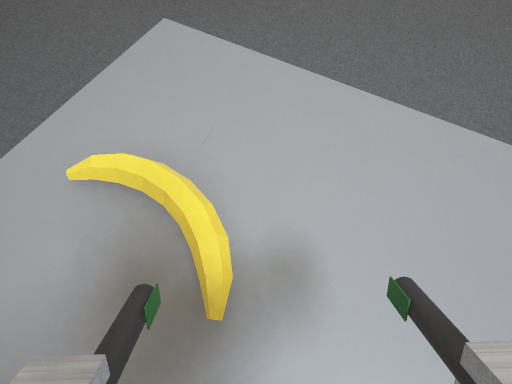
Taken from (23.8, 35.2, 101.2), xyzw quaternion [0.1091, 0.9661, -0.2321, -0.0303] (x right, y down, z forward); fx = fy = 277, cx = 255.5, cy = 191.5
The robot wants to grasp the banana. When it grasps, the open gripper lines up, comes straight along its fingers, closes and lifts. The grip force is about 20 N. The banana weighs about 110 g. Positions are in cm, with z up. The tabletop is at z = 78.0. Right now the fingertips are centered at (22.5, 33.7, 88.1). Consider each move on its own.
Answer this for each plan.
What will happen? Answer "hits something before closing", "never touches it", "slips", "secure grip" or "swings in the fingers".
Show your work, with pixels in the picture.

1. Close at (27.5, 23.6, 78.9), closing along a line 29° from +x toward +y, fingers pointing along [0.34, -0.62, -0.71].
Open fingertips: (132, 238) and (228, 167)
Their height above the table: 0.9 cm
Way in: clear.
The fingers overlap it by 3.1 cm from their tips.
Width at the pads: 3.1 cm
Once gripped, the pads press on it head-on.
Weight: about 110 g
Center of mass: (166, 202)
The pads can hold that.
Answer: secure grip

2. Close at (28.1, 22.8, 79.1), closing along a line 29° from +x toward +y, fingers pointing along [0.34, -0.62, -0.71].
Open fingertips: (124, 230) and (221, 160)
Their height above the table: 1.1 cm
Way in: clear.
The fingers overlap it by 2.9 cm from their tips.
Width at the pads: 3.3 cm
Once gripped, the pads press on it about 10° from head-on.
Weight: about 110 g
Center of mass: (166, 202)
The pads can hold that.
Answer: secure grip

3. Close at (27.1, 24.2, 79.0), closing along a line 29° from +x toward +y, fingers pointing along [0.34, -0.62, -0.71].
Open fingertips: (137, 244) and (233, 172)
Their height above the table: 1.0 cm
Way in: clear.
The fingers overlap it by 3.0 cm from their tips.
Width at the pads: 3.1 cm
Once gripped, the pads press on it head-on.
Weight: about 110 g
Center of mass: (166, 202)
The pads can hold that.
Answer: secure grip

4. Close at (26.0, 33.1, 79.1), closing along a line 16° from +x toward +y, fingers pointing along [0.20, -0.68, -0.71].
Open fingertips: (150, 349) and (277, 275)
Their height above the table: 1.1 cm
Way in: clear.
The fingers overlap it by 0.3 cm from their tips.
They meet a corner or a slope.
That's too steep for friction to hold.
Answer: slips

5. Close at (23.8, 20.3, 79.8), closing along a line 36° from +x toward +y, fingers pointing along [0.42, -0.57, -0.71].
Open fingertips: (176, 195) and (254, 125)
Their height above the table: 1.8 cm
Way in: a finger hits the banana at (186, 203).
Answer: hits something before closing

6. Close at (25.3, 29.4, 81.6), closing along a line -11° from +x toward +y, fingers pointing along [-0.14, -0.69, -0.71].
Open fingertips: (142, 253) and (286, 249)
Their height above the table: 3.6 cm
Way in: clear.
Between the pads: nothing. They close 1.0 cm short of it.
Answer: never touches it
